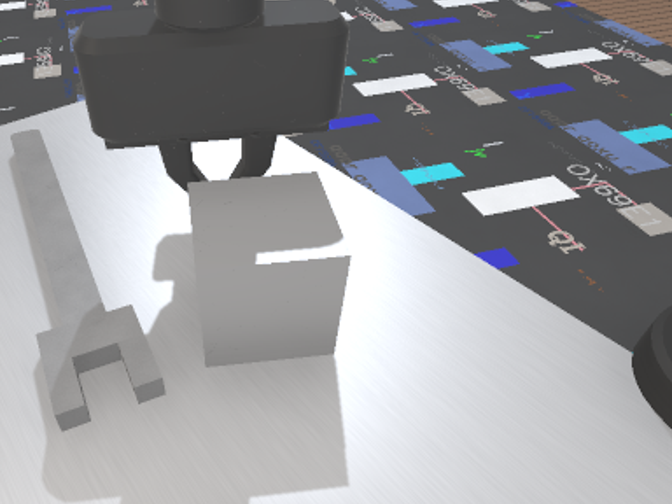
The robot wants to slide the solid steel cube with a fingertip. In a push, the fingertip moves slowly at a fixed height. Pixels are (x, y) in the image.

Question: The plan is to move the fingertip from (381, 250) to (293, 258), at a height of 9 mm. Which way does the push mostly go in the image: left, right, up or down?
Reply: left

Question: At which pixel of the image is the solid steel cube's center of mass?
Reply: (261, 269)

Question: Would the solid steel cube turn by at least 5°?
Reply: Yes.
